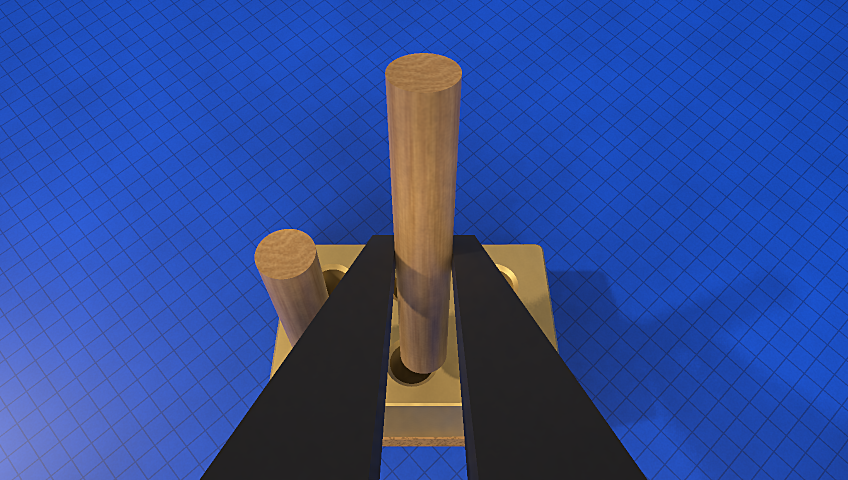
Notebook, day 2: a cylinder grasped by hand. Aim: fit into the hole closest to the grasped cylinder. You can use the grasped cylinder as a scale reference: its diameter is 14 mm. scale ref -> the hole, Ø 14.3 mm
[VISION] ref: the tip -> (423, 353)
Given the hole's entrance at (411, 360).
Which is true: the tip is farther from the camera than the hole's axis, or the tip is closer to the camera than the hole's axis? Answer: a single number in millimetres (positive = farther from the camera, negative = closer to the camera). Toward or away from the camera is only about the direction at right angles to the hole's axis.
-2

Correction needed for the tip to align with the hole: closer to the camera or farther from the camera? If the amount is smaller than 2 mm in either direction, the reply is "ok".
Farther

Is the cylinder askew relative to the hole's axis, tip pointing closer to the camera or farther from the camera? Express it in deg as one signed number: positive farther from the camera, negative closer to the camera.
-9

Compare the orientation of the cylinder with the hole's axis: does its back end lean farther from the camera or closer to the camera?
Farther

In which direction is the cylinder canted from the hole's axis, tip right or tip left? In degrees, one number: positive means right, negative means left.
0
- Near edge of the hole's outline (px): (411, 382)
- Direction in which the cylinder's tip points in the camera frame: [0.00, 0.69, 0.73]
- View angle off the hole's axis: 23 deg
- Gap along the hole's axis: 12 mm
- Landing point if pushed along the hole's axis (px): (423, 368)
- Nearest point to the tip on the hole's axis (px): (411, 345)
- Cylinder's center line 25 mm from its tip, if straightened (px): (424, 314)
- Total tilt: 9 deg
